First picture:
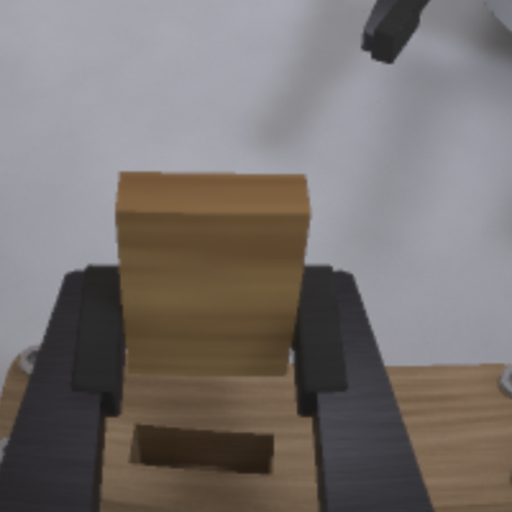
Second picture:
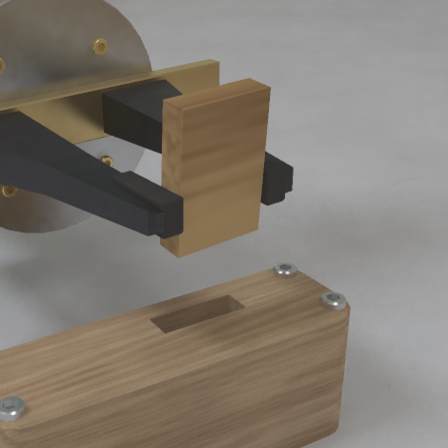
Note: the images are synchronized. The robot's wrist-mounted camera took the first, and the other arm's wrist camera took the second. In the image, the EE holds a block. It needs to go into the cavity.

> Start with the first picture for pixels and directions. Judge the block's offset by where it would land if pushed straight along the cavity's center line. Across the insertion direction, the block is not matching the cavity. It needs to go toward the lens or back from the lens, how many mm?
Toward the lens, 6 mm.

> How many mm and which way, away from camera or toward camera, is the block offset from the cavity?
6 mm away from the camera.

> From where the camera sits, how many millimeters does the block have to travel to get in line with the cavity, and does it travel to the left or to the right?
1 mm, to the left

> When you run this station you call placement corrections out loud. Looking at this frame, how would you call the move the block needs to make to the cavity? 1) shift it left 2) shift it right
1

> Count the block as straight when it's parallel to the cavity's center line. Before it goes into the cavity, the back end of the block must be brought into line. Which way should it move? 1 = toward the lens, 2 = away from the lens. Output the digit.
1

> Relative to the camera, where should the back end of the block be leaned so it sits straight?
Toward the camera

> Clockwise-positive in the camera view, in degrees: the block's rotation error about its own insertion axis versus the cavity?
-5°
